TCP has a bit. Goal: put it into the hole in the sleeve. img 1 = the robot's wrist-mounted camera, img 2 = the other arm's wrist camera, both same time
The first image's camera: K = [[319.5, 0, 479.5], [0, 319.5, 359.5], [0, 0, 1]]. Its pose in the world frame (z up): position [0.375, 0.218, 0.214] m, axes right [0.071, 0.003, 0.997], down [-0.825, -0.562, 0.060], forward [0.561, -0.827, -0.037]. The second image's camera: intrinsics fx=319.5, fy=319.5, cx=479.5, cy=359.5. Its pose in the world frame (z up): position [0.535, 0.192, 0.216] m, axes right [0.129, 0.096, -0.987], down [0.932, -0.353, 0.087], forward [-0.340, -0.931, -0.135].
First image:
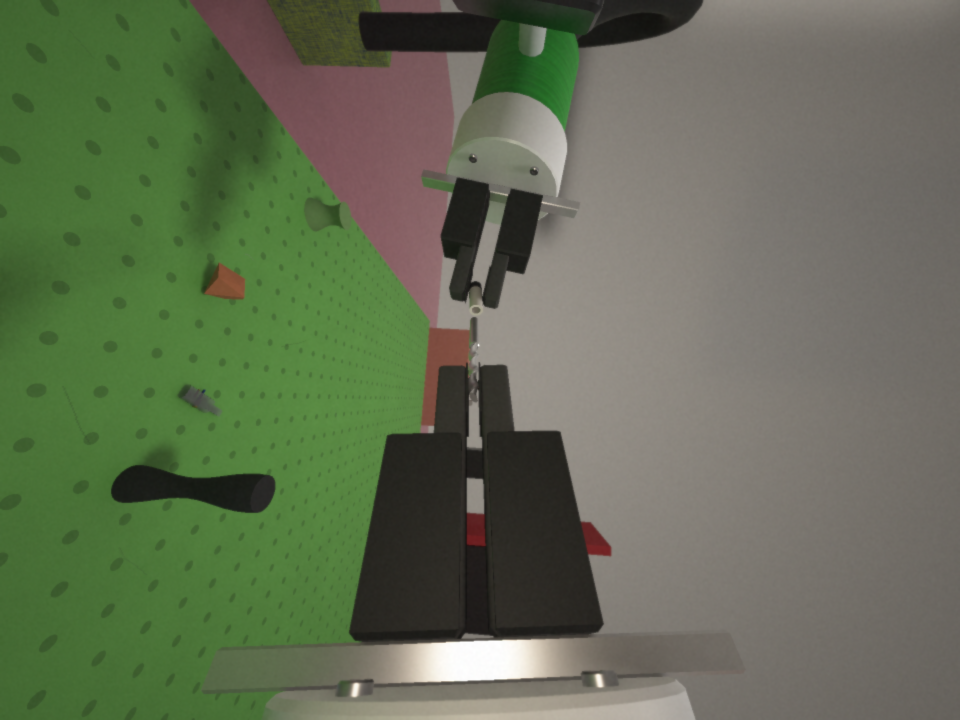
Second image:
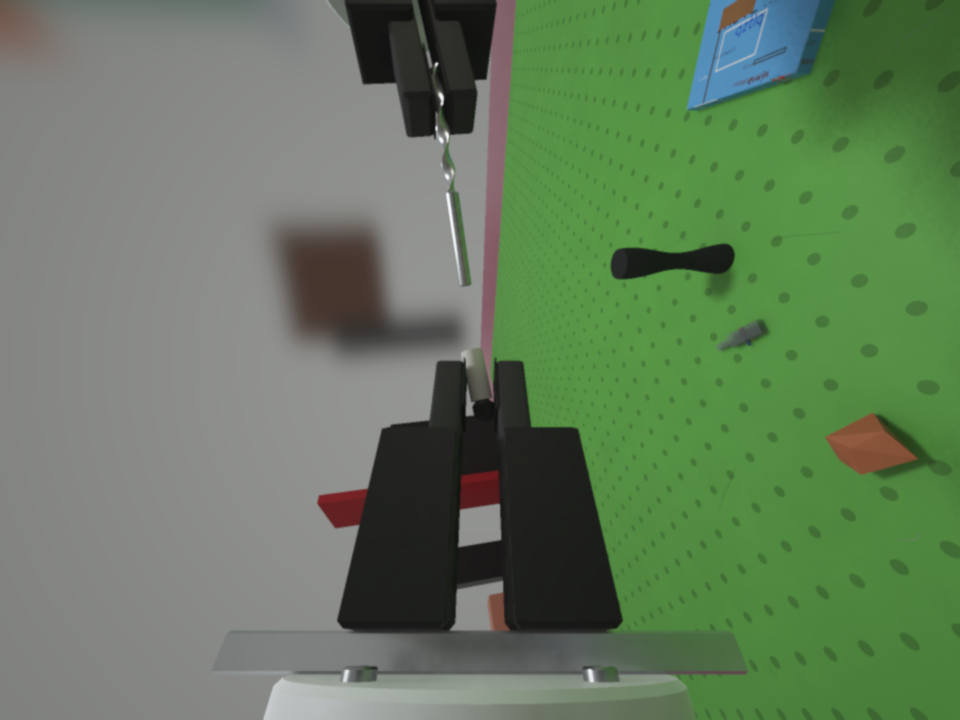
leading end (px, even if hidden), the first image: (474,320)
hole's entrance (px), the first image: (476,310)
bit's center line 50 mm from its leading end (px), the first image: (473,373)
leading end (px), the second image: (465,286)
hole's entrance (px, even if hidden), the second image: (471,351)
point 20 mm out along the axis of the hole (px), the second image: (460,297)
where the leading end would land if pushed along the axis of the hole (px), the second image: (477,343)
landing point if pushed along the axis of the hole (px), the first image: (473,296)
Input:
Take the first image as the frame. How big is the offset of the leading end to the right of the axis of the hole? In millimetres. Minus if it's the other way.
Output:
-1.0
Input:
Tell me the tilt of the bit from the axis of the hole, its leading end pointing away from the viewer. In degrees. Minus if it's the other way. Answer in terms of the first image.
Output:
19
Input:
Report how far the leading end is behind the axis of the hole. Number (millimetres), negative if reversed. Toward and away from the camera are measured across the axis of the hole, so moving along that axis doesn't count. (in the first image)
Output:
-9.3
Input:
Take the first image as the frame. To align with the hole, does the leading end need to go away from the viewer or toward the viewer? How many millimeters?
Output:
away, 9.3 mm
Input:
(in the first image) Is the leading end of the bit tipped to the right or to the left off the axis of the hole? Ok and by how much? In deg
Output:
right, 1°
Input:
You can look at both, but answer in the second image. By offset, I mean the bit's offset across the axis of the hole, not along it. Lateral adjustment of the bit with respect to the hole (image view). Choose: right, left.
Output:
Left
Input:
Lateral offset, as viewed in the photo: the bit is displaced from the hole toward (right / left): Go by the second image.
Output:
Right
